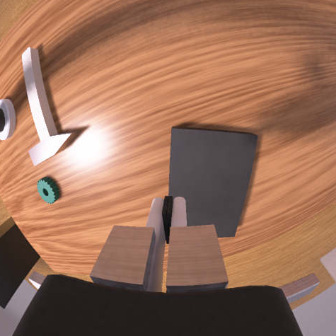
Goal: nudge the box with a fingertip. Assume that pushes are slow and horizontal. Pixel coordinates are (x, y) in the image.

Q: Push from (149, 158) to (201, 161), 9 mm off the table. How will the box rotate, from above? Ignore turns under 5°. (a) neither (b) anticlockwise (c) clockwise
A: c
